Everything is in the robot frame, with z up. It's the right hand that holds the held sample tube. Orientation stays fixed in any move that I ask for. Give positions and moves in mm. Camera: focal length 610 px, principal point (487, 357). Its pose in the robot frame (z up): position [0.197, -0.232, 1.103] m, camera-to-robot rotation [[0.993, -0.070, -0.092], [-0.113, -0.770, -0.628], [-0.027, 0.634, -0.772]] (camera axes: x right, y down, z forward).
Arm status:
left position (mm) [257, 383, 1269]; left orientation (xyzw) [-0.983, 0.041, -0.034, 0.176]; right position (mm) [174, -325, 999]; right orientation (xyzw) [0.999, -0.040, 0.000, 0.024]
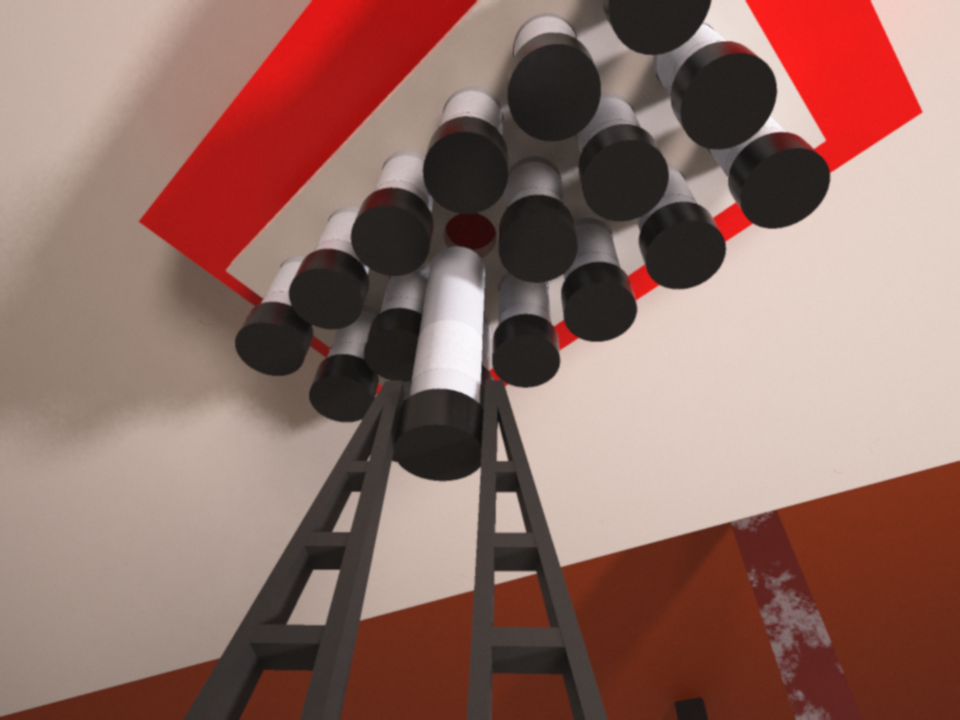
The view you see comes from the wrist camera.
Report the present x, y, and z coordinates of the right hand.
[174, -325, 999]
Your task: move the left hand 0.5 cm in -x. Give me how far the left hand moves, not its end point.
[-5, 0, 0]
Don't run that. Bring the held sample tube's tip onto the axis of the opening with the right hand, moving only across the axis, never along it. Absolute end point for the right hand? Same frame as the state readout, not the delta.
[177, -323, 999]
